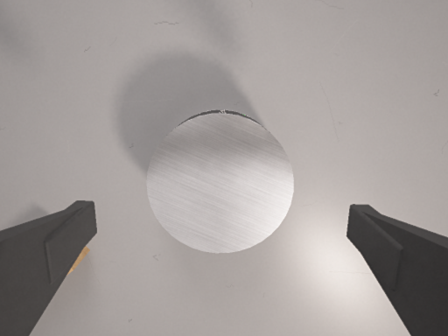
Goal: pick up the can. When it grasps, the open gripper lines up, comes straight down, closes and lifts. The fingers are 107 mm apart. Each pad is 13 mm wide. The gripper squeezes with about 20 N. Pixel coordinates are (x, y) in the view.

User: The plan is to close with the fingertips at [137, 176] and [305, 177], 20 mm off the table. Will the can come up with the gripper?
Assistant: Yes
